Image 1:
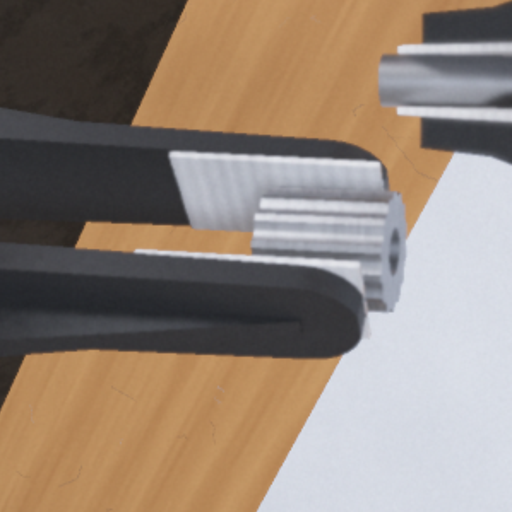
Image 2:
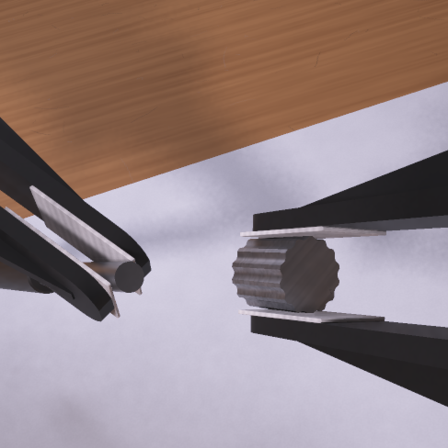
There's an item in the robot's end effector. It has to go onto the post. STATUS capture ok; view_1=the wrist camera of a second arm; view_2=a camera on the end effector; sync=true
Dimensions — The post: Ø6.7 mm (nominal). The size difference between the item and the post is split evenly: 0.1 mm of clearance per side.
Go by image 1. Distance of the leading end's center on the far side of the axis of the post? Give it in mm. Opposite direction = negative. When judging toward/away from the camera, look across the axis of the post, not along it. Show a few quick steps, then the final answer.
Image 1: leading end at (394, 251), post at (383, 79)
Image 2: leading end at (261, 272), post at (129, 277)
Let g be the gap along the axis, d the offset away from image 1's camera, and s the offset downward in image 1
s ≈ 22.8 mm
In image 1 it looks -2.0 mm out along the axis: 0.98 g - 0.19 d + 0.01 s = -2.0
In image 2 it looks 30.8 mm out along the axis: 0.4 g + 0.7 d + 0.59 s = 30.8
Solving: g = 2.3 mm, d = 23.5 mm
So: 23.5
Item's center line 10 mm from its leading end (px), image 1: (326, 248)
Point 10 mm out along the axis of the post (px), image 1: (305, 78)
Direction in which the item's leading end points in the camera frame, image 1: [0.99, 0.02, -0.15]
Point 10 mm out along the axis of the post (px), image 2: (150, 278)
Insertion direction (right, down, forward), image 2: [-0.60, 0.00, 0.80]
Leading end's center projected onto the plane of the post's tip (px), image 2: (256, 272)
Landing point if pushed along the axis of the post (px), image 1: (409, 252)
